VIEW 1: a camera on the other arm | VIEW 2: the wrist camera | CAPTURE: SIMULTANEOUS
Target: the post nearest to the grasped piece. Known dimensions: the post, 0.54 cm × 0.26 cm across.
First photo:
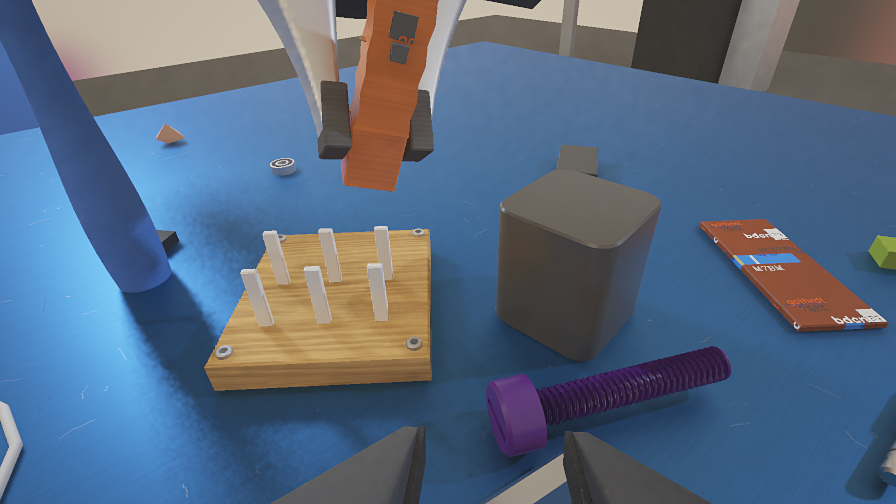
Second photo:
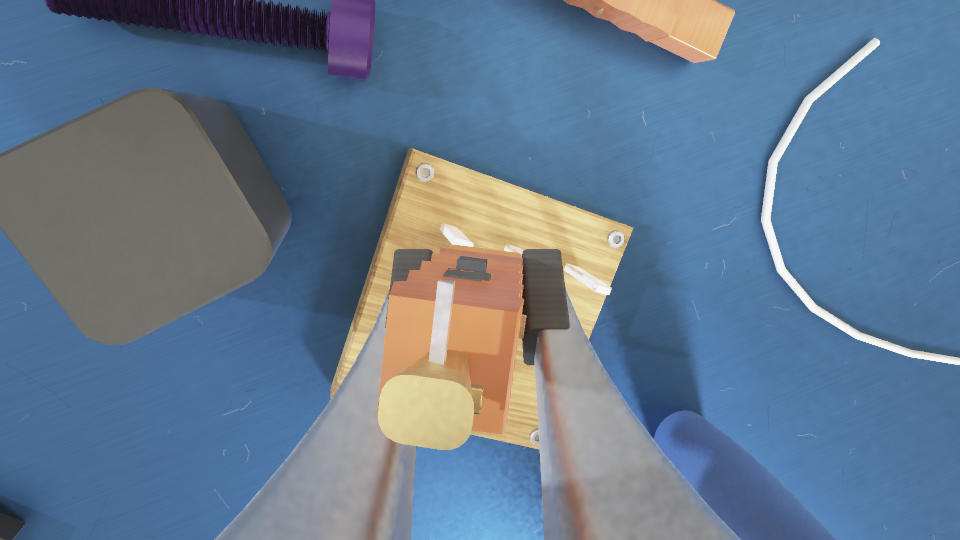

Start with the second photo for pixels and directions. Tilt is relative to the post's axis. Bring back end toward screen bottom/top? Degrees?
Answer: Toward screen bottom, 6°

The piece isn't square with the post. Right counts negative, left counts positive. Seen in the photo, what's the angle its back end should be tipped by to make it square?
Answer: -16°

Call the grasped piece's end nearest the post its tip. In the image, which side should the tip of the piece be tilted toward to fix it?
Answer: Left

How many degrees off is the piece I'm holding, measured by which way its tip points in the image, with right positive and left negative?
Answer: 16°

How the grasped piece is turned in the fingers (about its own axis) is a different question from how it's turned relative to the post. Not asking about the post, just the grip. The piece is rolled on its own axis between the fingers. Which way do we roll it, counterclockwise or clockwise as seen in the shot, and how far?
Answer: Counterclockwise, 7°

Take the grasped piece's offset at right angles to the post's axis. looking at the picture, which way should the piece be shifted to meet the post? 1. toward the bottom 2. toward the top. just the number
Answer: 2

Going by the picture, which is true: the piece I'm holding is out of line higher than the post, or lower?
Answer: lower

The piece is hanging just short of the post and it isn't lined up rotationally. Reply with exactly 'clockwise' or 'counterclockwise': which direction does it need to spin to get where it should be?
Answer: clockwise

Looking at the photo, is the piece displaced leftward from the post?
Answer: Yes

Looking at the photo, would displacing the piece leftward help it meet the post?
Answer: No

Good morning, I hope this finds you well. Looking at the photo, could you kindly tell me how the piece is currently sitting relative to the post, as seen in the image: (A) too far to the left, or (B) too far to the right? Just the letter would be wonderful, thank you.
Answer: A
